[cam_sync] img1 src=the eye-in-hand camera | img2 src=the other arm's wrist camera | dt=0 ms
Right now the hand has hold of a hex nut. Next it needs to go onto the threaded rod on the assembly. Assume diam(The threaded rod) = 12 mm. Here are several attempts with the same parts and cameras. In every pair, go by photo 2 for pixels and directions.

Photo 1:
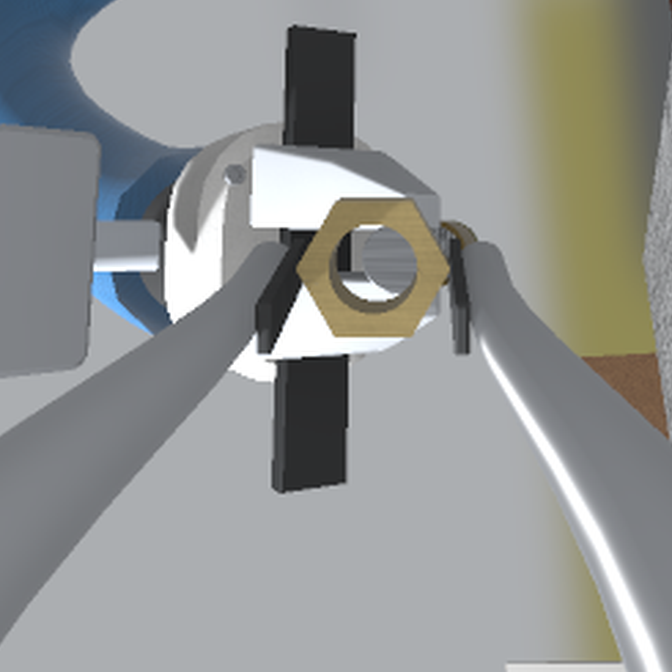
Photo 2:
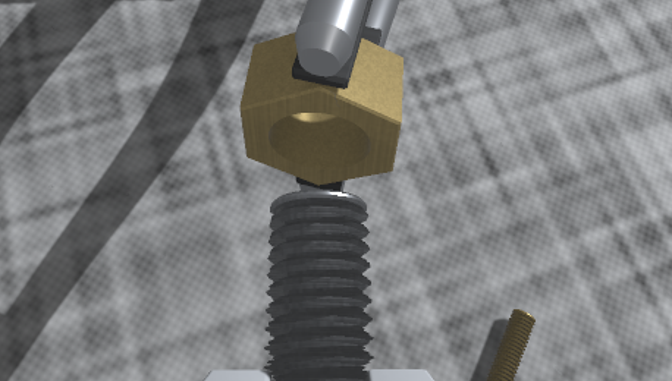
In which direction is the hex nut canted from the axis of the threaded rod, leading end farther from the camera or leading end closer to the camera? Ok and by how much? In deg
closer, 10°
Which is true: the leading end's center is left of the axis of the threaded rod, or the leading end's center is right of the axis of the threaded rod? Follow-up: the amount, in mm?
right, 0.1 mm
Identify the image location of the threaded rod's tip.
(318, 204)

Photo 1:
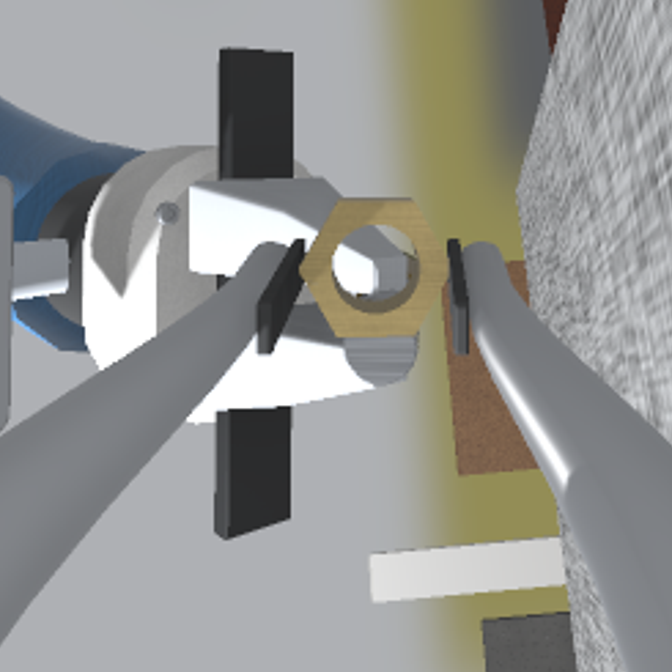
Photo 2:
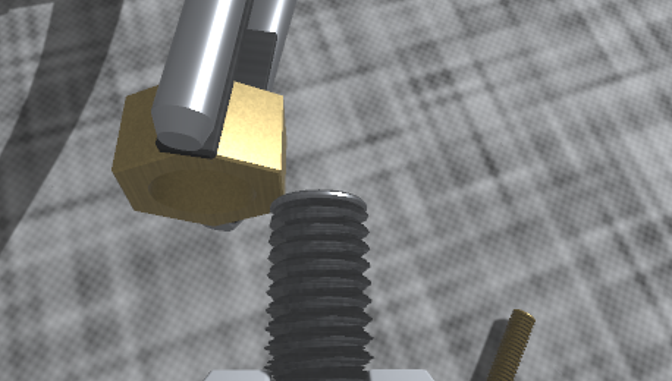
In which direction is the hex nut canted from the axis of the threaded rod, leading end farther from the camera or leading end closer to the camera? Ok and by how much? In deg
closer, 5°
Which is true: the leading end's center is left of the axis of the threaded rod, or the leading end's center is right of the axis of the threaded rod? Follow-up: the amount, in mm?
left, 14.0 mm
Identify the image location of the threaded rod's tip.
(318, 204)

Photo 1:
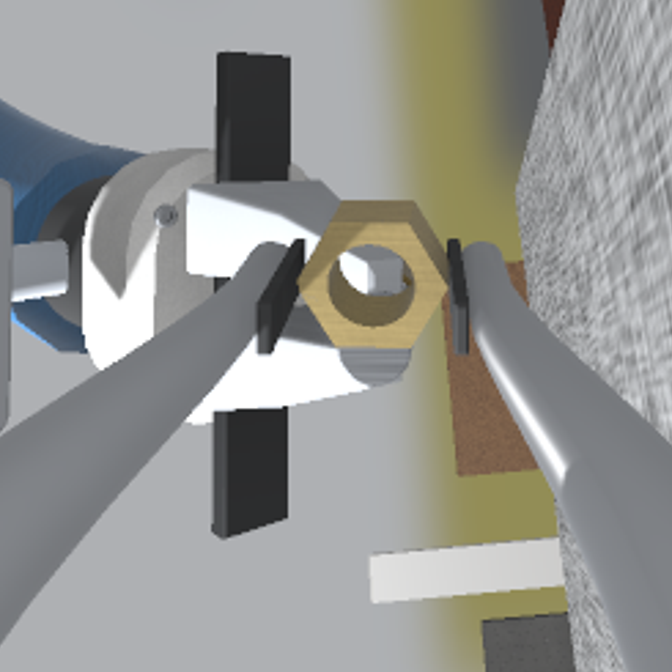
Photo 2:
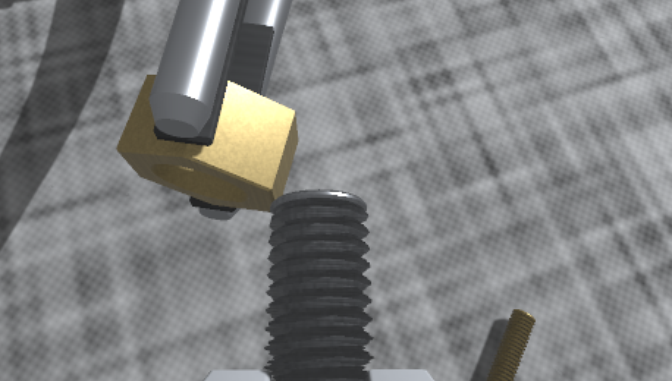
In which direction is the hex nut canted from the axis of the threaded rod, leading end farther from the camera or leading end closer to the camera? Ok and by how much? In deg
farther, 6°
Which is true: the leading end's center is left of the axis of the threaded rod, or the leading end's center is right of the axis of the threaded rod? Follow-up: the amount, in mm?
left, 14.6 mm
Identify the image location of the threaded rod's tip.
(318, 204)

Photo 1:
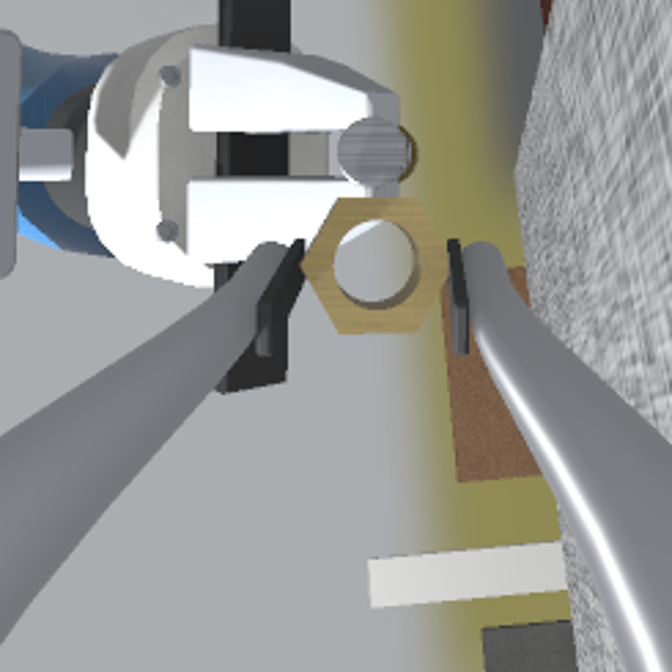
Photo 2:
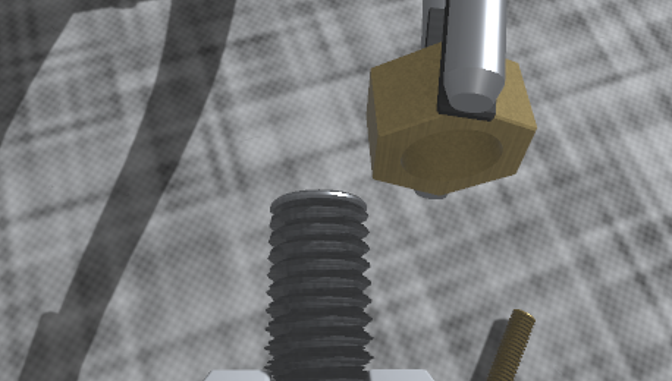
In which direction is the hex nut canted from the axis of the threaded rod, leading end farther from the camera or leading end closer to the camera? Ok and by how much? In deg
closer, 8°
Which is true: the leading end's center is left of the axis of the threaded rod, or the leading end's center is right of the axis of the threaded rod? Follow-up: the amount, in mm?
right, 16.5 mm
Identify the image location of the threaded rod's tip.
(318, 204)

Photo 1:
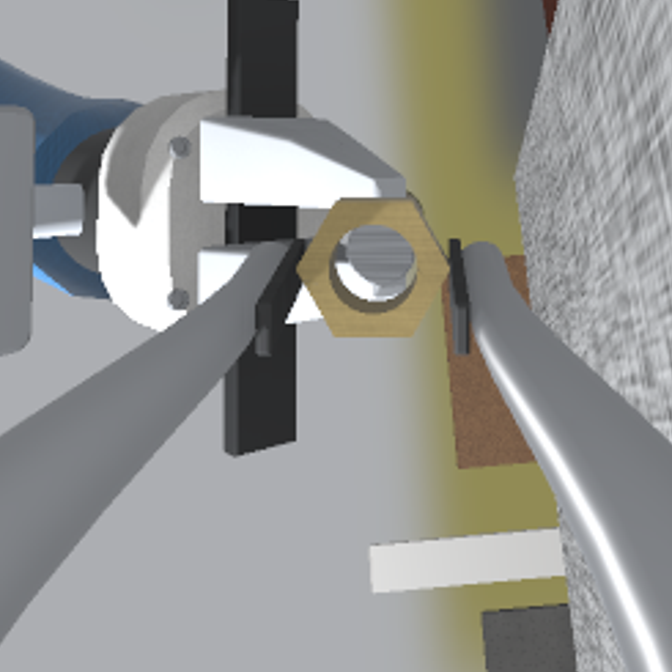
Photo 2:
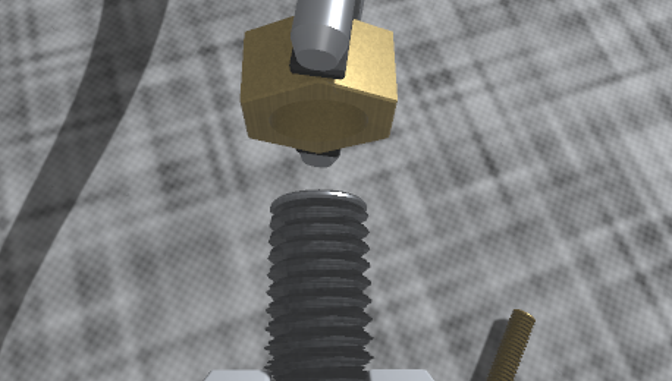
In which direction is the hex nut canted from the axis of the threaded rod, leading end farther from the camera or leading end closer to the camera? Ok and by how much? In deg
0°
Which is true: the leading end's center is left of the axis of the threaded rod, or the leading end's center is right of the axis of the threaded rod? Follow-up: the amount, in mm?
0.0 mm
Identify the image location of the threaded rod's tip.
(318, 204)

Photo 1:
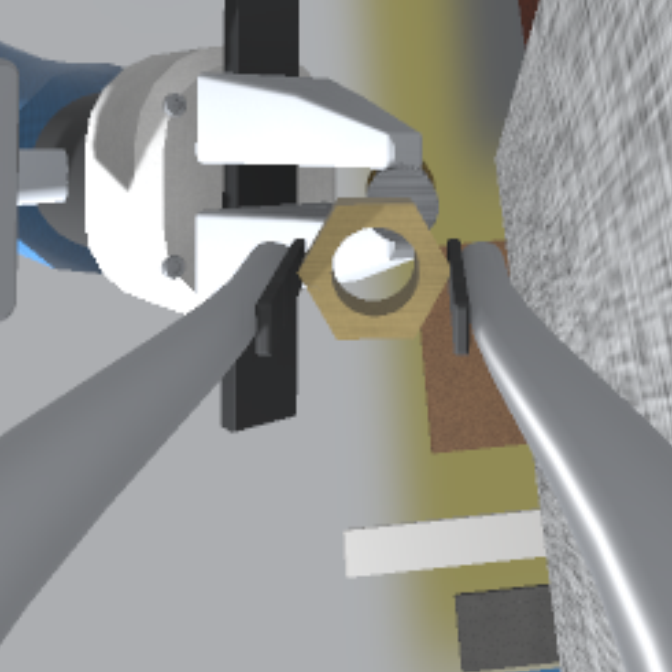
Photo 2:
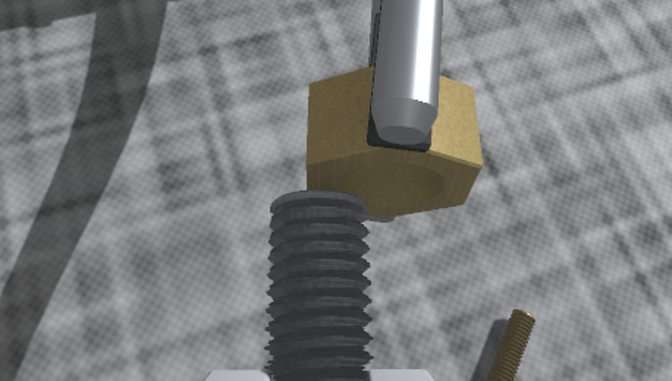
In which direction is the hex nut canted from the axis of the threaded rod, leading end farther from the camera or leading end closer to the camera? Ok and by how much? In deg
closer, 3°
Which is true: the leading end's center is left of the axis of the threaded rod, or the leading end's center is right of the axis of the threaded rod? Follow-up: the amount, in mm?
right, 8.4 mm
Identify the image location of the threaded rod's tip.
(318, 204)
